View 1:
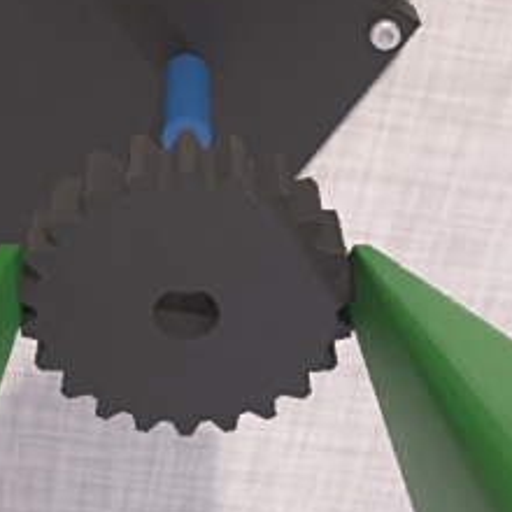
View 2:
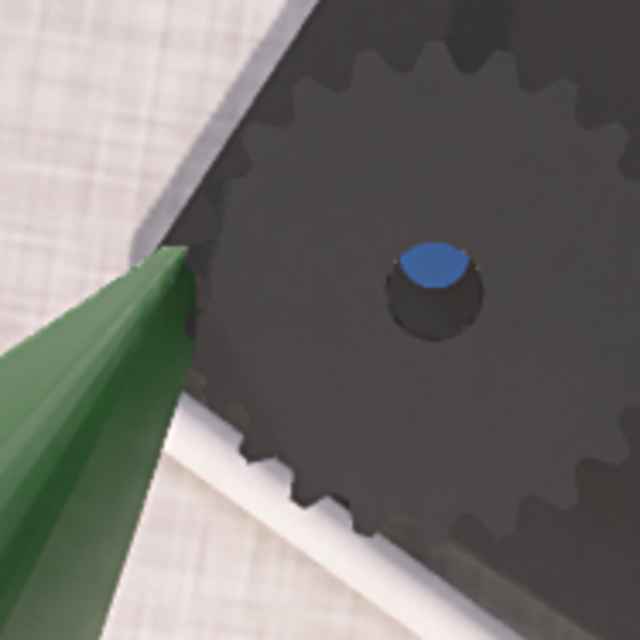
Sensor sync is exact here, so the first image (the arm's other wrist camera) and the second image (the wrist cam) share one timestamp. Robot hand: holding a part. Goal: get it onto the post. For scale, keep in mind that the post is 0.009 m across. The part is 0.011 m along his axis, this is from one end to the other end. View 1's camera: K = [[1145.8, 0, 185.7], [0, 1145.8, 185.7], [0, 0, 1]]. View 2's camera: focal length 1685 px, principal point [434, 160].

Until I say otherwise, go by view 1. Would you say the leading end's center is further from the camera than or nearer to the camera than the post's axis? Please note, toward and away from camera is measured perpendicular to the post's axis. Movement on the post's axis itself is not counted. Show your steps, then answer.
Leading end at [186, 268], post at [186, 139]
Gap along the axis ≈ 44.2 mm
Pushed straight on, it lands at [186, 128]
Its miss has a component of 10.4 px nearer to the camera
Scale that way ≈ 4.74 px/mm
Offset = 10.4 / 4.74 = 2.2 mm
=> nearer
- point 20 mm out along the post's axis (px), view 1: [186, 196]
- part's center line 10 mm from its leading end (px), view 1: [186, 310]
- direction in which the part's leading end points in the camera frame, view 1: [0.00, -0.54, 0.84]
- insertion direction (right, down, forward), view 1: [0.00, -0.52, 0.85]
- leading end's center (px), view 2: [434, 289]
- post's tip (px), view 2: [434, 253]
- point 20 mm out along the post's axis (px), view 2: [434, 258]
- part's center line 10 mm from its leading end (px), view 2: [434, 292]
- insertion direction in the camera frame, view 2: [0.00, 0.02, 1.00]
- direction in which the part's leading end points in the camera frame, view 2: [0.00, 0.05, 1.00]
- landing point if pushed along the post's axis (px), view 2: [434, 270]

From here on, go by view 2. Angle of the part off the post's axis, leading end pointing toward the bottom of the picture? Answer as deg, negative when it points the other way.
1

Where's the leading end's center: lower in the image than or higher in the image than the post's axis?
lower

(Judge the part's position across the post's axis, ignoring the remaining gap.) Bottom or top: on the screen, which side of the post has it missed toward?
bottom
